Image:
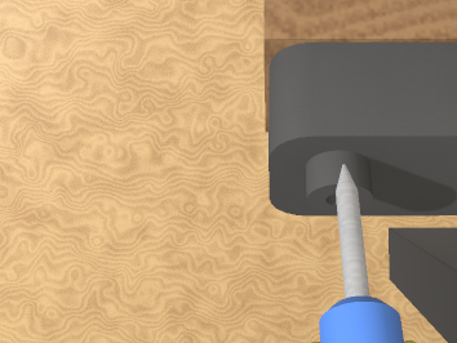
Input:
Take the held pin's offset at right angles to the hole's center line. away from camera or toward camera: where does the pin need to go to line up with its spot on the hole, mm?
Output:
away from camera, 29.3 mm
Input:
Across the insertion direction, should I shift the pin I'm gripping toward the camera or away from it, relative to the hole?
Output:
I should shift it away from the camera.
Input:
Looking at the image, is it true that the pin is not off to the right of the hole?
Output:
No
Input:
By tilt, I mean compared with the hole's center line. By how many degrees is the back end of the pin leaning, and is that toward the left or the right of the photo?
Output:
2°, toward the right.
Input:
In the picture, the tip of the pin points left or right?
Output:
left
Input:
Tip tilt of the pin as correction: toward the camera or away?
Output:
As correction, the tip should be tilted 8° toward the camera.
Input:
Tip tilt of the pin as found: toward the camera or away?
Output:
As found, the tip is tilted 8° away from the camera.
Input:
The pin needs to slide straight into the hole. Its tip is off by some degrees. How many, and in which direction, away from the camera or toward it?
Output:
8 degrees, away from the camera.
